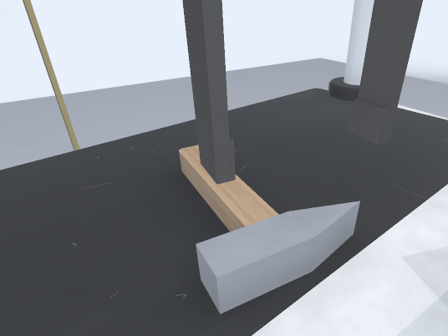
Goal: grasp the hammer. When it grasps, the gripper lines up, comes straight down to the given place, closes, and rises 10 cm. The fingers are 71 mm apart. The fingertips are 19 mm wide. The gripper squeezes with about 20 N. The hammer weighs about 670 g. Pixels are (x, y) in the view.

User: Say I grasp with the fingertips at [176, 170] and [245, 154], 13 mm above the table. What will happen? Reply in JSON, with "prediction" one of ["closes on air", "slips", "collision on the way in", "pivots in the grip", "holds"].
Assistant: {"prediction": "pivots in the grip"}
